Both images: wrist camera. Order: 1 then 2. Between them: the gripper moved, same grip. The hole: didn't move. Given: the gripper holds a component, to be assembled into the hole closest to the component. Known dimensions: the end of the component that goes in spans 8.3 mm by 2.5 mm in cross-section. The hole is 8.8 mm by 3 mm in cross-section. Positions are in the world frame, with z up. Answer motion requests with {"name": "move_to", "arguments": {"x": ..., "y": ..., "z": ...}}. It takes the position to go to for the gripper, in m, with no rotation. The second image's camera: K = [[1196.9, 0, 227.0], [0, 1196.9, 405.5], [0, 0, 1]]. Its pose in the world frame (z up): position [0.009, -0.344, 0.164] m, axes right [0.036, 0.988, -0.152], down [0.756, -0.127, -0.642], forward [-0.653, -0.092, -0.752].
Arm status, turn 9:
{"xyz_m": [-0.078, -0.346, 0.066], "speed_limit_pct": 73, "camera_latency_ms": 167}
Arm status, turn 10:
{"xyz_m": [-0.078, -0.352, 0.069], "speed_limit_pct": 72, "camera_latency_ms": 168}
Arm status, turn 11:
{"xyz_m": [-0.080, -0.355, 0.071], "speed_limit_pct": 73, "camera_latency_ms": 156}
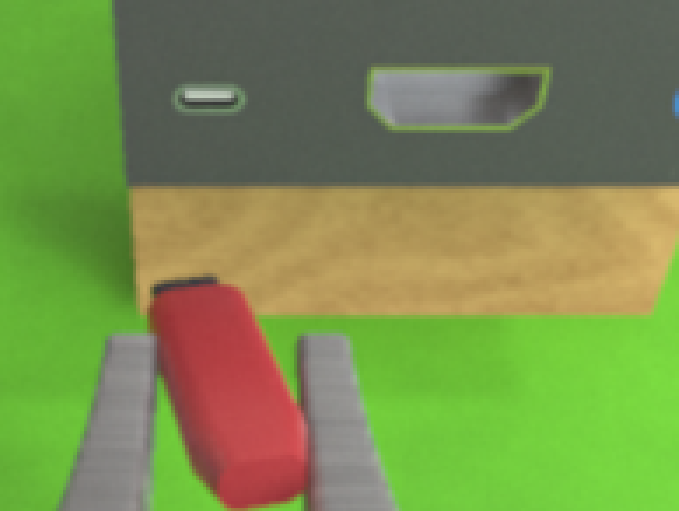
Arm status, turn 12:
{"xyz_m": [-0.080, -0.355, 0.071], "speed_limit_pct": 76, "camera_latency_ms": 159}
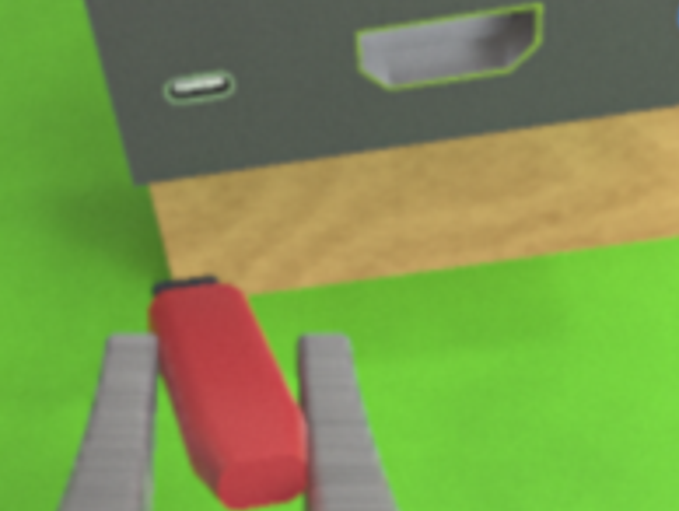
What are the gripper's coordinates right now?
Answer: [-0.080, -0.355, 0.071]
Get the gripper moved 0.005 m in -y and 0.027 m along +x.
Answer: {"name": "move_to", "arguments": {"x": -0.053, "y": -0.360, "z": 0.071}}
